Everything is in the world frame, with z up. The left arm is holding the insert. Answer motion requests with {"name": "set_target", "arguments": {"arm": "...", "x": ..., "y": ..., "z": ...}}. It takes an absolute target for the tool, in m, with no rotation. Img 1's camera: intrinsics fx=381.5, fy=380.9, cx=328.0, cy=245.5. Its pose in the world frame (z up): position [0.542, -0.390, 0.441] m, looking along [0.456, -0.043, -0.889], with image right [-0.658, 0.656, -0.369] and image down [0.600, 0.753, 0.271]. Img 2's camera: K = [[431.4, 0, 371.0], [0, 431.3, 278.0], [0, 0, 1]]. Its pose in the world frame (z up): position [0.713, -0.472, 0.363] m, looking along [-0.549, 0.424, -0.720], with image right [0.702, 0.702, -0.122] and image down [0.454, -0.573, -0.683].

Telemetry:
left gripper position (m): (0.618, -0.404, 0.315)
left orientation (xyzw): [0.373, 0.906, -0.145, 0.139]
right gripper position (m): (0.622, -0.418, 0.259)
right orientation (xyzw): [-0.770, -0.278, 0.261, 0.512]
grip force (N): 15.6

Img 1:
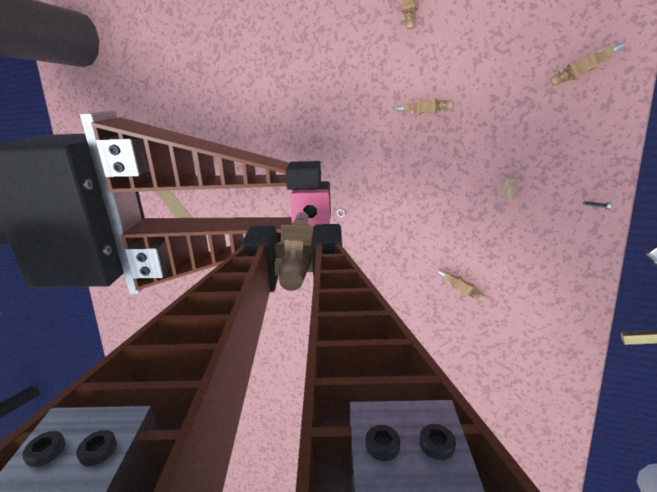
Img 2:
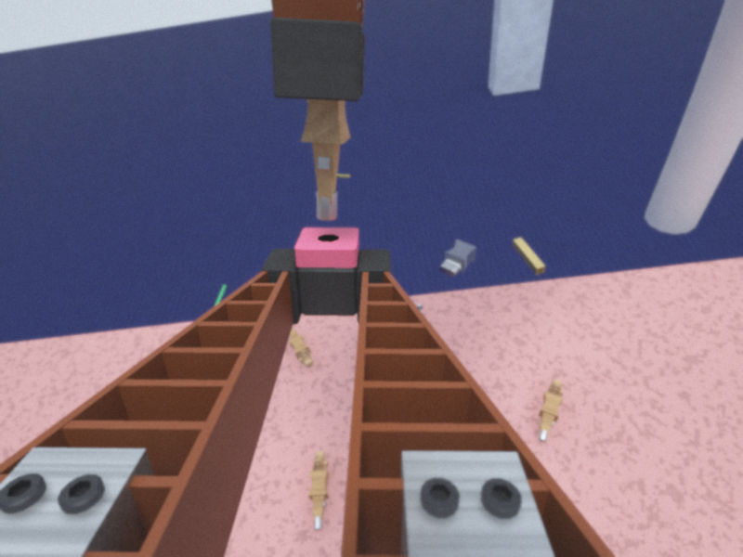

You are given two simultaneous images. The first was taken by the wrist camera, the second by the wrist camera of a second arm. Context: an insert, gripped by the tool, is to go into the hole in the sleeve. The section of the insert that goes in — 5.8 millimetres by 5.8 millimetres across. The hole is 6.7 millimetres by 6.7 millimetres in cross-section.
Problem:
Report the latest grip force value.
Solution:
15.6 N
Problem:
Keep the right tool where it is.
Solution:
{"name": "set_target", "arguments": {"arm": "right", "x": 0.622, "y": -0.418, "z": 0.259}}
